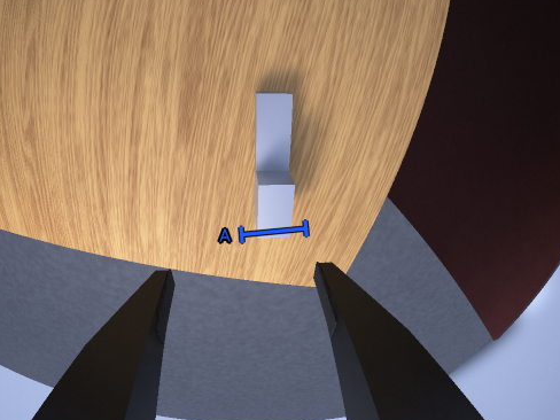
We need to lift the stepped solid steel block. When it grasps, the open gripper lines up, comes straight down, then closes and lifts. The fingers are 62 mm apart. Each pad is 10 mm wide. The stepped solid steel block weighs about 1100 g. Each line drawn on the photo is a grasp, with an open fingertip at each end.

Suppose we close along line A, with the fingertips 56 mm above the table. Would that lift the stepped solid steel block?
No
